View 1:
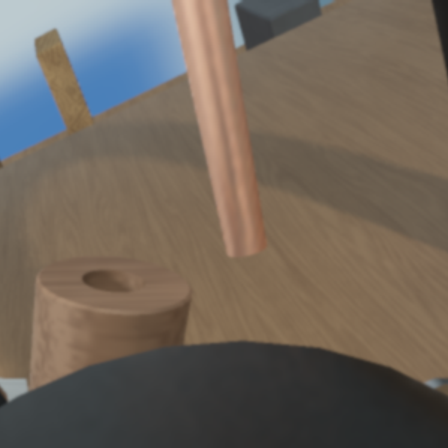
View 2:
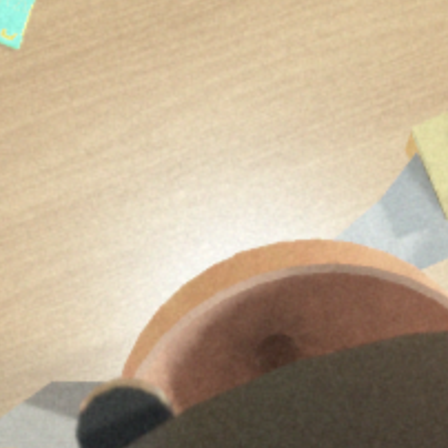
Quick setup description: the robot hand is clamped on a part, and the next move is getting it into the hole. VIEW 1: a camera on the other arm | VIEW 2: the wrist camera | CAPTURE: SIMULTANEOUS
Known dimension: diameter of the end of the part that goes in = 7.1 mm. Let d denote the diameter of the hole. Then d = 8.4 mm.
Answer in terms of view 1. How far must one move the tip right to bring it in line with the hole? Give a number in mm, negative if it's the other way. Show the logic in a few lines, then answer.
Tip at (246, 249), hole at (113, 280)
Gap along the axis ≈ 1.1 mm
Pushed straight in, it lands at (245, 256)
Its miss has a component of 126.2 px right
Scale that way ≈ 7.28 px/mm
Offset = 126.2 / 7.28 = 17.3 mm
So: -17.3
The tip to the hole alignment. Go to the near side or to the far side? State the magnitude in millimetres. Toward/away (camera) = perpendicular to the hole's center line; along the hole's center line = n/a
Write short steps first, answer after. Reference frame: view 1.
Tip at (246, 249), hole at (113, 280)
Gap along the axis ≈ 1.1 mm
Pushed straight in, it lands at (245, 256)
Its miss has a component of 39.6 px to the far side
Scale that way ≈ 2.32 px/mm
Offset = 39.6 / 2.32 = 17.1 mm
So: near side, 17.1 mm
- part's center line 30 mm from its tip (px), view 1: (206, 36)
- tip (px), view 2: (245, 267)
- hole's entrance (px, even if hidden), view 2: (359, 360)
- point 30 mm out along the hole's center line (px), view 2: (392, 354)
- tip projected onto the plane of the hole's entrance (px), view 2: (244, 268)
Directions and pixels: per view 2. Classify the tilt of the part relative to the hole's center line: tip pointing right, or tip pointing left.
left
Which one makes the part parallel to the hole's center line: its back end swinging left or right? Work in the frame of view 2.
left
